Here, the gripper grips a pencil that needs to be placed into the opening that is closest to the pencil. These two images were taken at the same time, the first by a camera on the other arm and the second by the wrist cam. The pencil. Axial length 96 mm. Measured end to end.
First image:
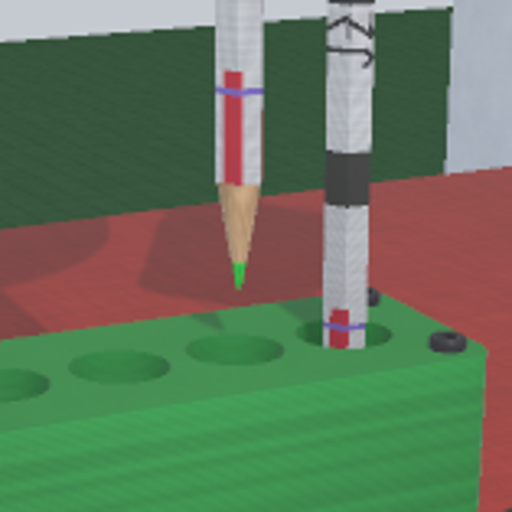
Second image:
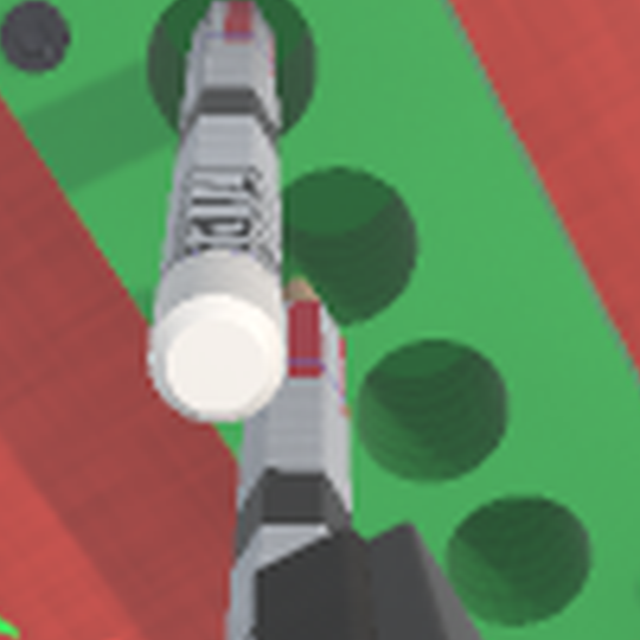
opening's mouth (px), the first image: (234, 349)
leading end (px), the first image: (238, 287)
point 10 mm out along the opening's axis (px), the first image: (234, 283)
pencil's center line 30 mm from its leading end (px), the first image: (239, 79)
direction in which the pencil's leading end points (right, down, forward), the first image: [-0.03, 0.90, 0.44]
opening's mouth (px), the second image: (336, 248)
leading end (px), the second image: (298, 275)
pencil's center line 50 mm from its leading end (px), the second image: (293, 535)
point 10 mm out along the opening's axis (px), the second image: (340, 286)
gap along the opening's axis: 8.4 mm
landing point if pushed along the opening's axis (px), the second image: (296, 244)
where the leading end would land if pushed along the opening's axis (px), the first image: (239, 342)
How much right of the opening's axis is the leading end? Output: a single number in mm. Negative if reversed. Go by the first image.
0.6
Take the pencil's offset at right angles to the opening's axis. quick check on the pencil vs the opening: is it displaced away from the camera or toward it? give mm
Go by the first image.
away from the camera, 3.7 mm
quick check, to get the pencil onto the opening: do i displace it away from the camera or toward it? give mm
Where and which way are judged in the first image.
toward the camera, 3.7 mm
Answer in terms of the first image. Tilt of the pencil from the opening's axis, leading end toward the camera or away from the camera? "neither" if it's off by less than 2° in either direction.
neither
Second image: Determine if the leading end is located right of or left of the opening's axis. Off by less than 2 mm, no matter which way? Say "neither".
left
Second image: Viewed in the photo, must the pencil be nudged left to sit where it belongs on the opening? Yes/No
No
